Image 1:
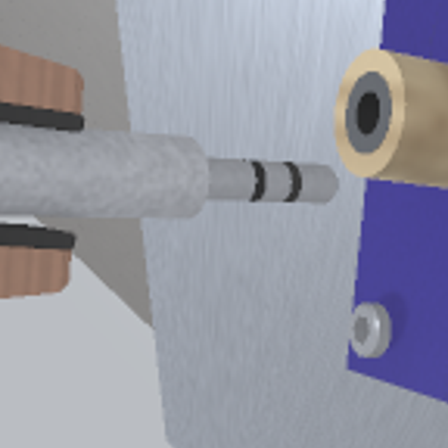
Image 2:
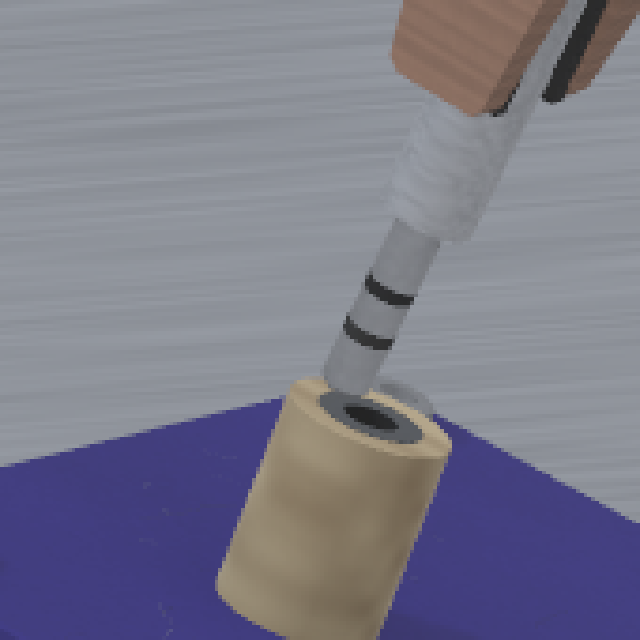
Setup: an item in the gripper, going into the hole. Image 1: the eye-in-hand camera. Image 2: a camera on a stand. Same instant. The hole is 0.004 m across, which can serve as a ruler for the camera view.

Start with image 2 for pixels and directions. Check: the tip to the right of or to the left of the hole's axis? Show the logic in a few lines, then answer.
Tip at [341, 387], hole at [370, 418]
Gap along the axis ≈ 3.4 mm
Pushed straight in, it lands at [325, 432]
Its miss has a component of 37.6 px left
Scale that way ≈ 14.75 px/mm
Offset = 37.6 / 14.75 = 2.5 mm
Answer: Left
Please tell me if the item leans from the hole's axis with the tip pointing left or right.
Left
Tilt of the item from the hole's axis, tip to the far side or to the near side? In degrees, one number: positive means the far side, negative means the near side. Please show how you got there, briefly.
If it were straight, the item would be seen about 72° from end-on
It's seen about 66° from end-on
Its rear end leans 72 - 66 = 6° to the near side, so its tip points to the far side
Answer: 6
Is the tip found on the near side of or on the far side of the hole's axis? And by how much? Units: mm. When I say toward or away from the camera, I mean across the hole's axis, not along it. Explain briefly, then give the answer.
Image 2: tip at [341, 387], hole at [370, 418]
Image 1: tip at [329, 184], hole at [368, 113]
Let g be the gap along the axis, d the offset away from image 2's camera, and s the offset to the right in image 2
s ≈ -2.6 mm
In image 2 it looks 1.2 mm out along the axis: 0.95 g + 0.31 d = 1.2
In image 1 it looks 6.9 mm across the axis (down is positive): -0.89 d - 0.45 s = 6.9
Solving: g = 3.4 mm, d = -6.4 mm
Answer: Near side, 6.4 mm
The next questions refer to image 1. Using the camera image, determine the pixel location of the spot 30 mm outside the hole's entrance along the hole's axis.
[16, 51]
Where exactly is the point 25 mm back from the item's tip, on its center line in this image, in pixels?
[49, 171]
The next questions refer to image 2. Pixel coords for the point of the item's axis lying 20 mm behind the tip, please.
[463, 138]
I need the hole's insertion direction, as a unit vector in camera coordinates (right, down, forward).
[-0.36, 0.87, 0.33]
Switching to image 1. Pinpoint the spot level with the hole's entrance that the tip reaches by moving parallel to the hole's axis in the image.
[361, 188]
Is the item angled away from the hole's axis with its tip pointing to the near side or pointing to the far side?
Far side
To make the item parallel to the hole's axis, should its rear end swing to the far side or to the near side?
Far side
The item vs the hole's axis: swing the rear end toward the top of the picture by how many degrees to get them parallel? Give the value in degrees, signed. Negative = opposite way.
3
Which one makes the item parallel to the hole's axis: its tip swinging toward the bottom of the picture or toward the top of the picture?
Down
